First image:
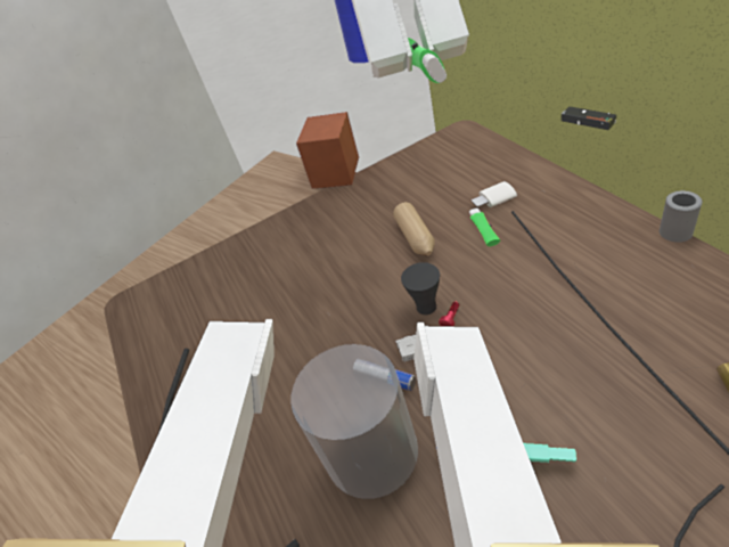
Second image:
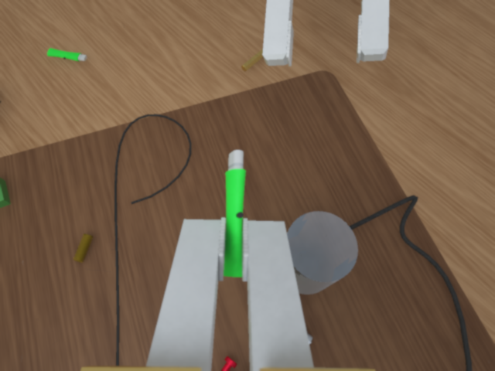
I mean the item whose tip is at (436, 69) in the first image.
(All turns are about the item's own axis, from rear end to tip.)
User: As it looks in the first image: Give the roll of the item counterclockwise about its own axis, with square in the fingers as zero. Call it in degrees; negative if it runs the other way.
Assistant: 20.6
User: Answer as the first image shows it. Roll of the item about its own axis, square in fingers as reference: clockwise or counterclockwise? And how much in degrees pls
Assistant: counterclockwise, 20.6°
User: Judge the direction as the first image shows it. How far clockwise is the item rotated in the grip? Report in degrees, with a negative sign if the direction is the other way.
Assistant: -20.6
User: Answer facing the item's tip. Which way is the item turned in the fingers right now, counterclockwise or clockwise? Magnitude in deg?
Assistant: counterclockwise, 20.6°
